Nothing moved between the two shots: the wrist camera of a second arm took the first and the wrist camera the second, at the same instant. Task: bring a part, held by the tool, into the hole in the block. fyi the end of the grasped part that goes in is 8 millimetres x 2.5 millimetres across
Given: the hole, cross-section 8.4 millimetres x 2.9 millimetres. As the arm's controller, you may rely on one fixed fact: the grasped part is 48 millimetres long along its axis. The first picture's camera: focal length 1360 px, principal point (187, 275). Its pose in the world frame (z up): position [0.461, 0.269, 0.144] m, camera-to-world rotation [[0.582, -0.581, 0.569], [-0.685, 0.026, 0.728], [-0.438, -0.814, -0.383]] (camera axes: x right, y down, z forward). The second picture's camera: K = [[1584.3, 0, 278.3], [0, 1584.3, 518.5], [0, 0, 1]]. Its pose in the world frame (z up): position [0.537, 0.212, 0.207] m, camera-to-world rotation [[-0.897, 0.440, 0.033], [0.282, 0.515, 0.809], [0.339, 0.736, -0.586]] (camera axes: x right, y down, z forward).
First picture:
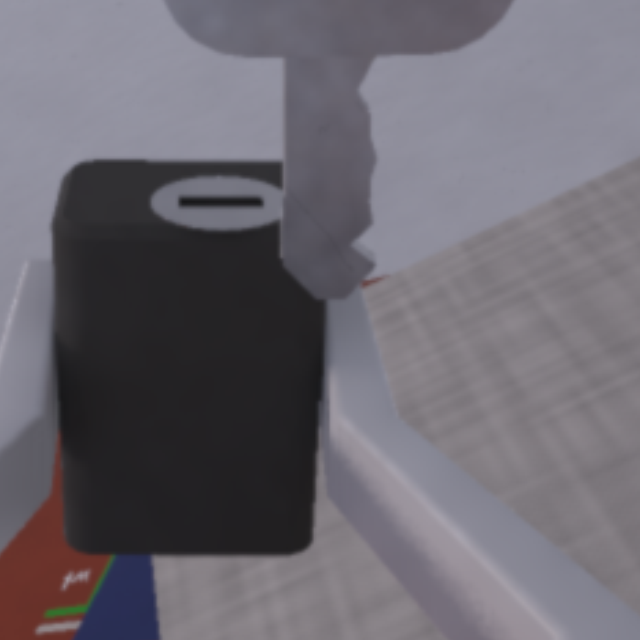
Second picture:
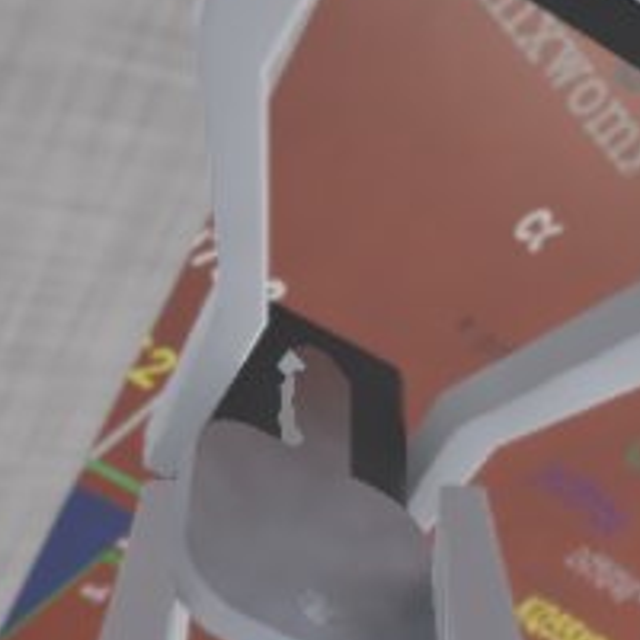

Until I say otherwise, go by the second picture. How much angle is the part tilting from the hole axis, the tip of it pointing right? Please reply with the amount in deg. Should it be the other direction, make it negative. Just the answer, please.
-1
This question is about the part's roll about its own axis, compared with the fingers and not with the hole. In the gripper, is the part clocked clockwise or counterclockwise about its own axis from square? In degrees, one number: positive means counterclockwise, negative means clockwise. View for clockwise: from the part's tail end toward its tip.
-32
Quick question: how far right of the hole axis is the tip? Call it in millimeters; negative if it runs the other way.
+3.1
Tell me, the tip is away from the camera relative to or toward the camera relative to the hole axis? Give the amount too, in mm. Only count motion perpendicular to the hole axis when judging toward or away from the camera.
toward, 24.9 mm
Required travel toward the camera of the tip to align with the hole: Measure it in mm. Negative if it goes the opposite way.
-24.9
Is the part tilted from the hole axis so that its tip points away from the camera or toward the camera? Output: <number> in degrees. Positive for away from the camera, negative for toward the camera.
-1
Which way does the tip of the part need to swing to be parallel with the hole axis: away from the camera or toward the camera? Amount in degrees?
away, 1°
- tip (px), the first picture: (330, 292)
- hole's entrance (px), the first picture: (220, 202)
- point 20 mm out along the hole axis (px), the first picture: (224, 2)
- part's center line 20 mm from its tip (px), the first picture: (336, 58)
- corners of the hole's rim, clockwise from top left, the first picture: (178, 196), (262, 197), (263, 208), (178, 207)
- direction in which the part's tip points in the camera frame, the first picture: [0.02, 0.91, 0.42]
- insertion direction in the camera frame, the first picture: [-0.01, 0.90, 0.43]
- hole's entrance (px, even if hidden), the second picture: (273, 526)
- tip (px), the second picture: (312, 357)
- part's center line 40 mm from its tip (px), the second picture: (307, 603)
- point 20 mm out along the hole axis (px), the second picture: (264, 638)
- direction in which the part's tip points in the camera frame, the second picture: [0.03, -0.63, 0.78]
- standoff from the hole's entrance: 1.6 mm
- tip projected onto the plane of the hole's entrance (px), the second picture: (313, 350)
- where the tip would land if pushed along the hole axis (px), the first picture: (329, 309)
